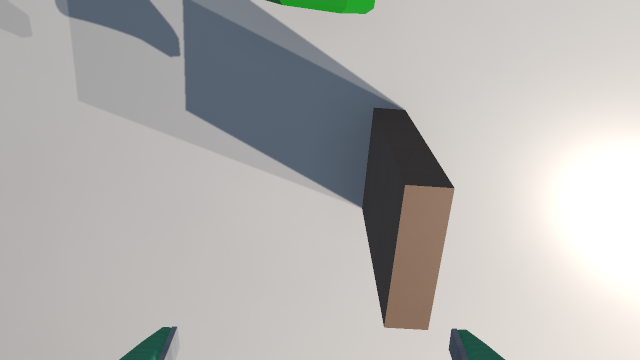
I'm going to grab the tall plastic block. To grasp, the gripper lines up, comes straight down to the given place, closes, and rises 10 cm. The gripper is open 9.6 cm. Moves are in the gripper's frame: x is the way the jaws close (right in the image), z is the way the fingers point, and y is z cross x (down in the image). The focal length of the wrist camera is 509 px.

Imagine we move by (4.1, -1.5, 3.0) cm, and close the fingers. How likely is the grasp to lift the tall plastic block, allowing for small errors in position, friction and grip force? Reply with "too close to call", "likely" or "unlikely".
likely

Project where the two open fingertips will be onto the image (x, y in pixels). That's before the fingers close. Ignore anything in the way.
(298, 256) and (538, 259)

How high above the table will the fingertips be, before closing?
11.2 cm
